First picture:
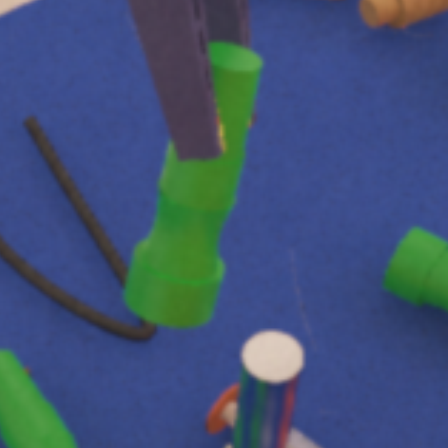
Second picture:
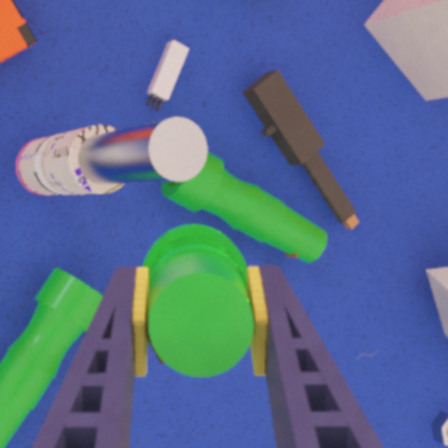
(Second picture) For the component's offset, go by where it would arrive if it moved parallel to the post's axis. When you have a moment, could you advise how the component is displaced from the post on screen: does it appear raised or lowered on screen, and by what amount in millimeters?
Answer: Lowered, 34 mm
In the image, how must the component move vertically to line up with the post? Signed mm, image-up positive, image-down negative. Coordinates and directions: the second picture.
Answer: +34 mm
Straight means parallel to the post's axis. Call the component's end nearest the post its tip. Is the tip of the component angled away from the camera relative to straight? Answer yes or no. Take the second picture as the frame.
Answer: yes
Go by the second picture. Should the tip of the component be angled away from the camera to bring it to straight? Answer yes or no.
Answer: no
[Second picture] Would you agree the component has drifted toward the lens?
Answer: No
